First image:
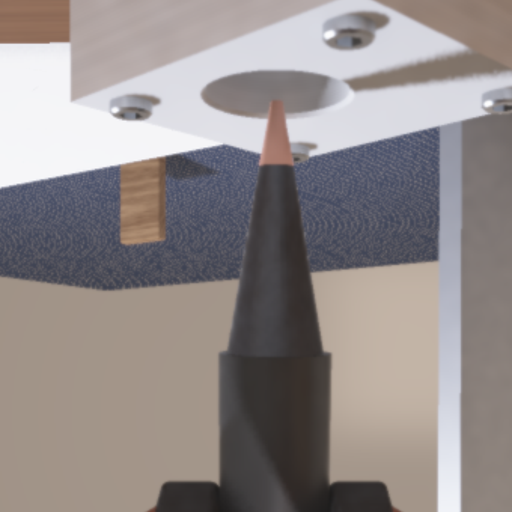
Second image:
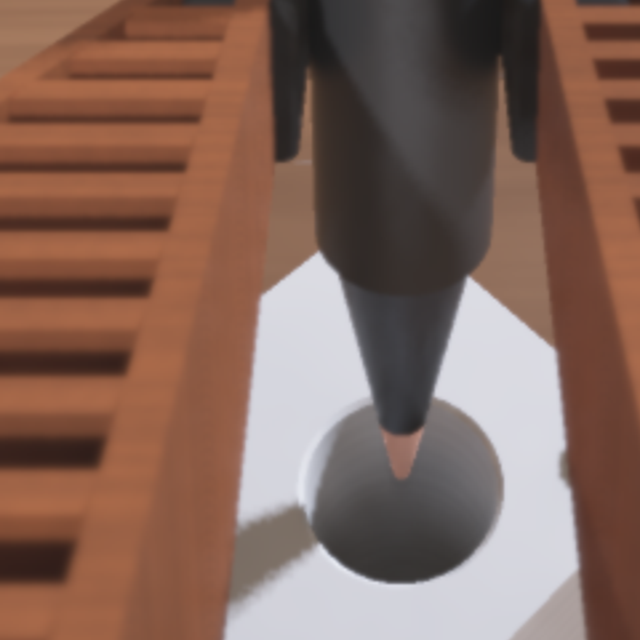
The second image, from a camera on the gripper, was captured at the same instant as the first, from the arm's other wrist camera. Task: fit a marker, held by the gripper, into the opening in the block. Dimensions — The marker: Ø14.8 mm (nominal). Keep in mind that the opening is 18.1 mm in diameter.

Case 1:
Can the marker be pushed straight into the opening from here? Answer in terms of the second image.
Not yet. Swing the marker's back end 7° nearer to the camera, pivoting on its leading end. Then slide it straight in.
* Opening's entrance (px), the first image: (277, 96)
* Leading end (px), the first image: (276, 101)
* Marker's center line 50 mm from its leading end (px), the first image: (274, 489)
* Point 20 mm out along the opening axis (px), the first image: (277, 256)
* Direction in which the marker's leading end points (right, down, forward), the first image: [0.01, -0.99, -0.14]
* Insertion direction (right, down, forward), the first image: [0.00, -1.00, -0.01]
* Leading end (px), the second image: (401, 471)
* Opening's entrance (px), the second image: (400, 484)
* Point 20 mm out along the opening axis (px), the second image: (400, 362)
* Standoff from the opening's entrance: 0.2 mm
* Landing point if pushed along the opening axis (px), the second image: (401, 473)
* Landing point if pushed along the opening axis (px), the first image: (276, 99)
